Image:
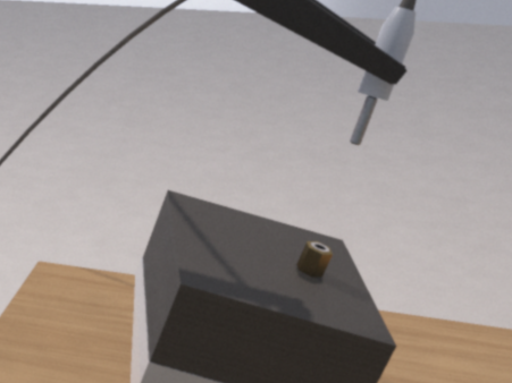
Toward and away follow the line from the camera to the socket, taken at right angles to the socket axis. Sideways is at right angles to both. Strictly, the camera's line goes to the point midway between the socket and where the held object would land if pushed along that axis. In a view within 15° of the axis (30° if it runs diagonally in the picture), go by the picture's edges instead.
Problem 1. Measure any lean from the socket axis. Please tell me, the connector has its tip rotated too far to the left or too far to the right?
Too far to the right.
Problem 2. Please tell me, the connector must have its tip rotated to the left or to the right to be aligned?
To the left.
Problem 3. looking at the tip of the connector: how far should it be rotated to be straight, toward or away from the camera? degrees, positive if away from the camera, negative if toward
+11°
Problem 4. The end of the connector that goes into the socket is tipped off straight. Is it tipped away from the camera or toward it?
toward
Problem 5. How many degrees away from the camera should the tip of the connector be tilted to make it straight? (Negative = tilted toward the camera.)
11°
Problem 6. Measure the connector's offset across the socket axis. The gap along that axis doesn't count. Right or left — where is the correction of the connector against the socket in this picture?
Right
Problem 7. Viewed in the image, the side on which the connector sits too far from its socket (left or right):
Left
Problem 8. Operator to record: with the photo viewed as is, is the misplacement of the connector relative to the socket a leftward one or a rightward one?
Leftward
